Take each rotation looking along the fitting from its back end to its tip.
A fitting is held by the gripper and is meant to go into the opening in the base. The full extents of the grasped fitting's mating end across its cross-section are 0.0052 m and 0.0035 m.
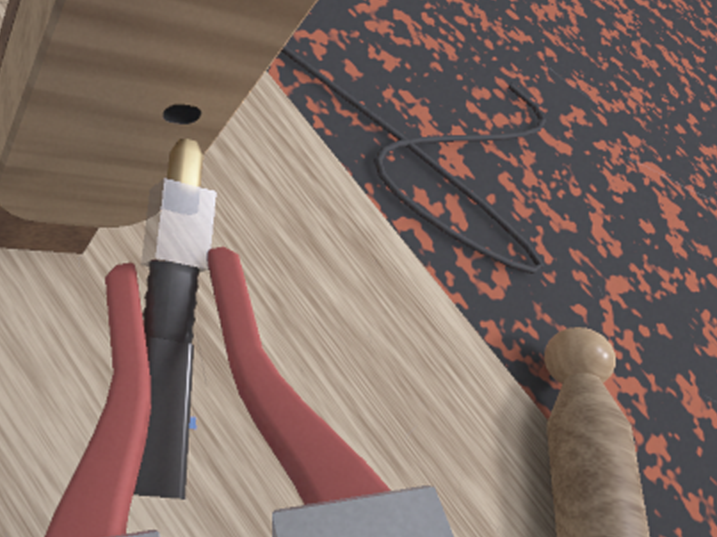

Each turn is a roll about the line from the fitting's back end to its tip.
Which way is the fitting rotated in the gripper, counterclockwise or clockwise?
clockwise
